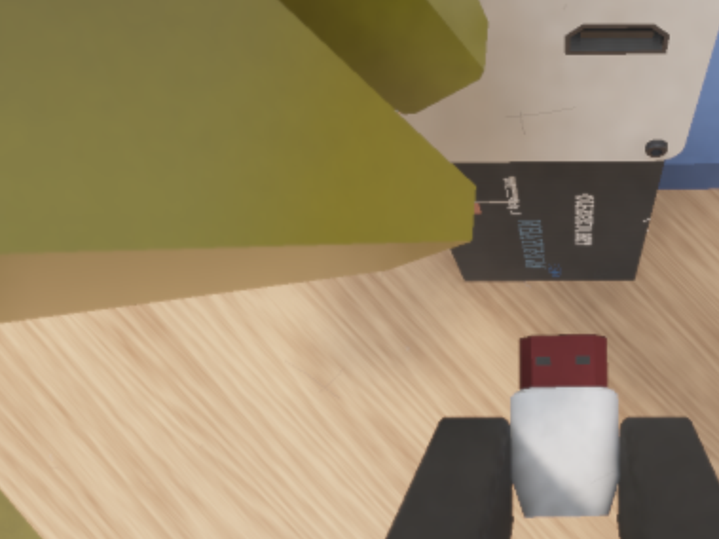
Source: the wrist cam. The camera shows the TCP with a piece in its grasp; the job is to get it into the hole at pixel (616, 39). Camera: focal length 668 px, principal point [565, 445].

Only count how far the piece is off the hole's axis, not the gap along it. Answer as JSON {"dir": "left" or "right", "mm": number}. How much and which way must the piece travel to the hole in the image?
{"dir": "right", "mm": 8.6}
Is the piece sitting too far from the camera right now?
Yes
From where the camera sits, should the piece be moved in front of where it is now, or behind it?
in front
